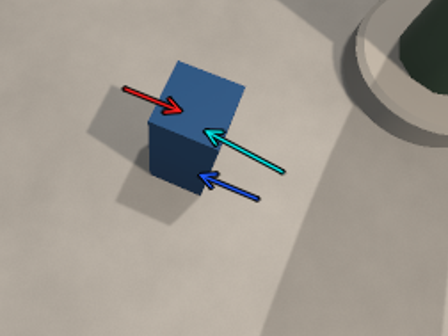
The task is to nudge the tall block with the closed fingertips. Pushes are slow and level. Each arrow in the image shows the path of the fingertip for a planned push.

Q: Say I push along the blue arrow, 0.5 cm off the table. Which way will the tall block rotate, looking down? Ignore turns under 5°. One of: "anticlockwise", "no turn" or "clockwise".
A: clockwise
